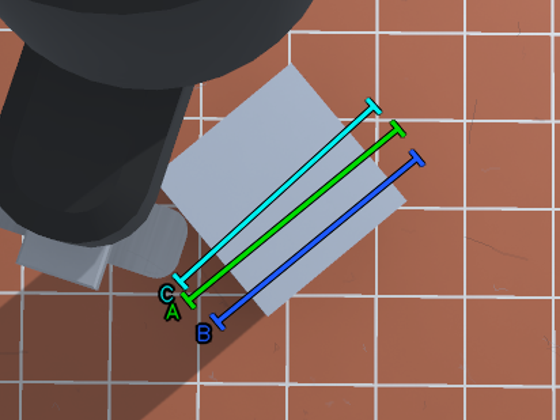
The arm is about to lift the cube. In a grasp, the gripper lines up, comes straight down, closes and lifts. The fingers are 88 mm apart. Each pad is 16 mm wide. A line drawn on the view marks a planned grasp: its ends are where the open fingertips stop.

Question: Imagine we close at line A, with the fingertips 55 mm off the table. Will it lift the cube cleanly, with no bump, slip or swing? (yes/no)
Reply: yes
